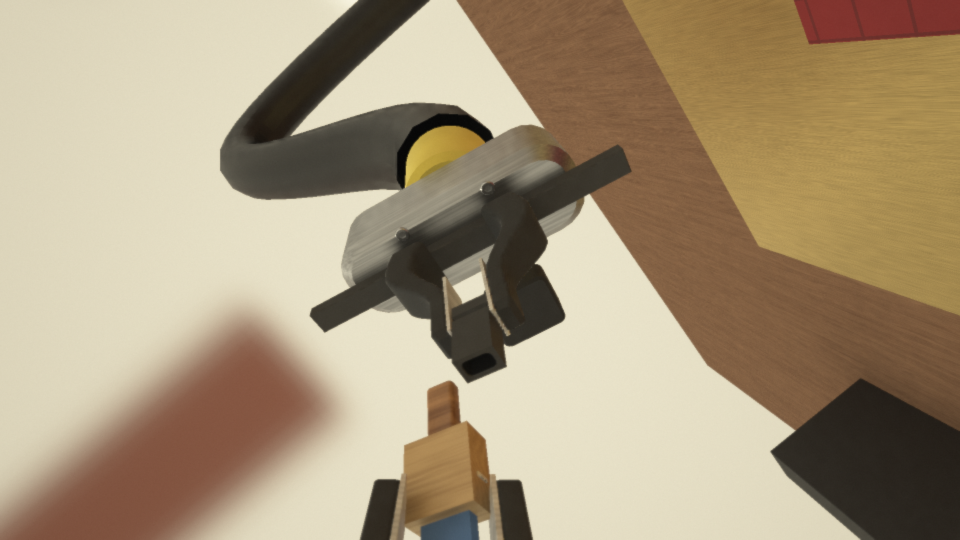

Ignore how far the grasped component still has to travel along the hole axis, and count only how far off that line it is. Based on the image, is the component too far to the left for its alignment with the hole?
Yes
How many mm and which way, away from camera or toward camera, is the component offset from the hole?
7.1 mm away from the camera.
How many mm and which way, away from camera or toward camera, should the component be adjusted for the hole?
7.1 mm toward the camera.
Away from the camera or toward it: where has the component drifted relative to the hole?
Away from it
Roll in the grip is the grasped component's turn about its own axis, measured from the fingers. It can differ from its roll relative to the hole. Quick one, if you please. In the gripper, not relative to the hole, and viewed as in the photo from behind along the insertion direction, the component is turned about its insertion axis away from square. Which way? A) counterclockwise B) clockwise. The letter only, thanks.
A
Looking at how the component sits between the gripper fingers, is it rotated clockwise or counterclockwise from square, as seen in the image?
Counterclockwise
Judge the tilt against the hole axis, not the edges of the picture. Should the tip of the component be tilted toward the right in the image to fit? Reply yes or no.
yes
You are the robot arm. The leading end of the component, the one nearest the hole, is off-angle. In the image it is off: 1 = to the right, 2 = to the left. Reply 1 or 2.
2
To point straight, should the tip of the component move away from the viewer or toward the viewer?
away
